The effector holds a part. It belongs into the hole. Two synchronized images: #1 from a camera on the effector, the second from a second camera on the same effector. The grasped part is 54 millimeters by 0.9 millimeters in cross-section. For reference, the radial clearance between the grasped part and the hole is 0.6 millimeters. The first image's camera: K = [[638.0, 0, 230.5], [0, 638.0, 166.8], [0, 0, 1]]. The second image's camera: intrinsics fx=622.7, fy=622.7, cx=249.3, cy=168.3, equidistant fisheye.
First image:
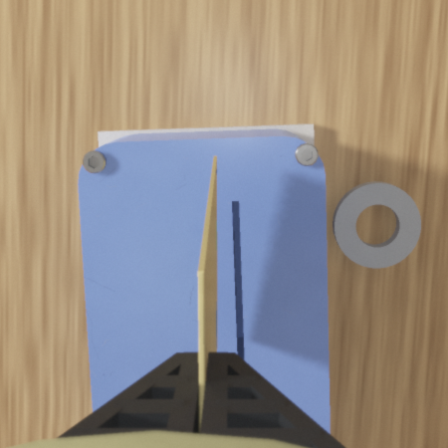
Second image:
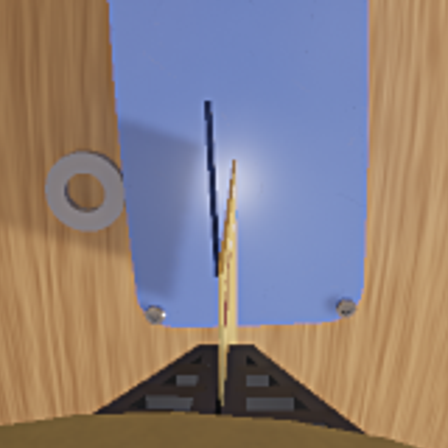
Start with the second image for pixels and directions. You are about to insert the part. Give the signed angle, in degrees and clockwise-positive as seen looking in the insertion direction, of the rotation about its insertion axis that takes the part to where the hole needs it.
-2°
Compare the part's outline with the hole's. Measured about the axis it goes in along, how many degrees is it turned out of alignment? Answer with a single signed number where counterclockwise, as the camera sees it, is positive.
-2 degrees
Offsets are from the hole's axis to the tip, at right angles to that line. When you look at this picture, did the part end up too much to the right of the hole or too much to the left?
right
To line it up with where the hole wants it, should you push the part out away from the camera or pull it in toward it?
Pull in
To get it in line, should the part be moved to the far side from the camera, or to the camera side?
To the camera side, 14.3 mm.
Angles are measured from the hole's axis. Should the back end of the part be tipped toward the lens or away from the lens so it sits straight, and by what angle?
Away from the lens, 5°
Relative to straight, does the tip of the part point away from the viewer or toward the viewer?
away
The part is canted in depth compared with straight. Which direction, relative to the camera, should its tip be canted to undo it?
Toward the camera
